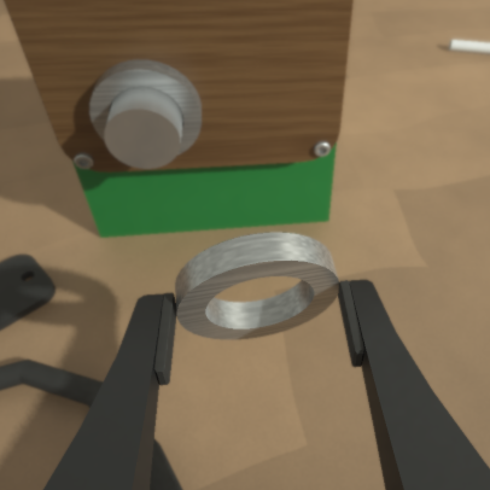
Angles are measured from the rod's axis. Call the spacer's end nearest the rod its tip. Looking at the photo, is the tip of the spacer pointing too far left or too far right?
It's pointing too far left.

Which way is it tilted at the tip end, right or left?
left

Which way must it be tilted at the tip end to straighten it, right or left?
right

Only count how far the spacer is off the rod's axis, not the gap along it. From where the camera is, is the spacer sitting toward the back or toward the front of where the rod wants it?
front

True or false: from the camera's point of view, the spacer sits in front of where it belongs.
True

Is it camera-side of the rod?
Yes.

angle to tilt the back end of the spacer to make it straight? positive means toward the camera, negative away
+8°

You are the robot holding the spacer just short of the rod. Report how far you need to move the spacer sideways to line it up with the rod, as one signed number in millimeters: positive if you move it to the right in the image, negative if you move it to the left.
-24.3 mm

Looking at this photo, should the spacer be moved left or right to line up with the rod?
It should be moved left.
